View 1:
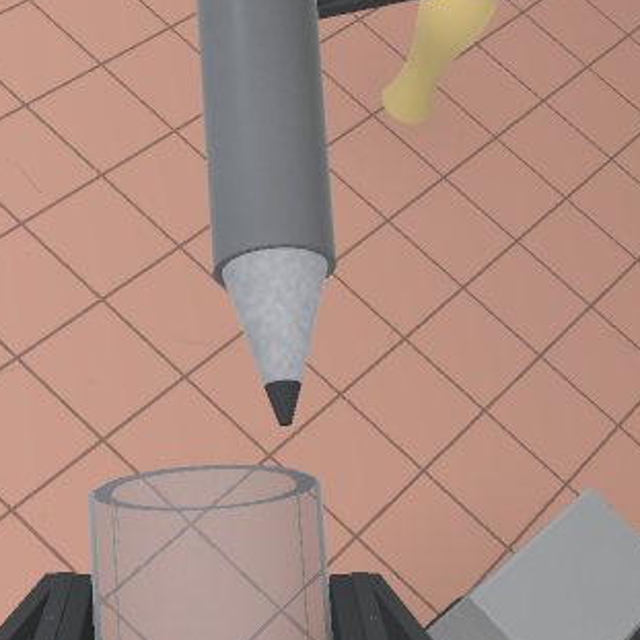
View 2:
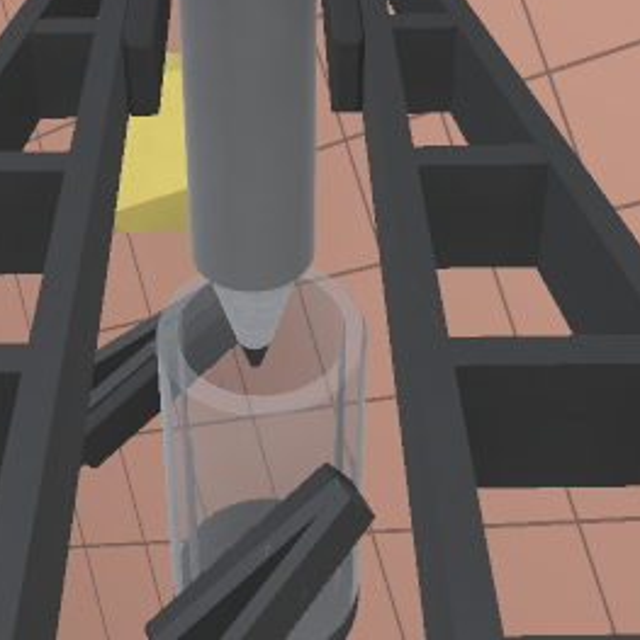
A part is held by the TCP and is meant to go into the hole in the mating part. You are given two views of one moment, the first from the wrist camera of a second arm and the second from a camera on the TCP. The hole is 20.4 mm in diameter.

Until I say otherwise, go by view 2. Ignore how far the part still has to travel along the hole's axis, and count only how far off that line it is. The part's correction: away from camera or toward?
Away from the camera.
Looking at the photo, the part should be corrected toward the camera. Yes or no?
No
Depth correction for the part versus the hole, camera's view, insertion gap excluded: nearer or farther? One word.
farther
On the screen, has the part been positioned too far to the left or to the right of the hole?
It has been positioned too far to the left.
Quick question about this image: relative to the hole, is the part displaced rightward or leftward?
It's displaced leftward.
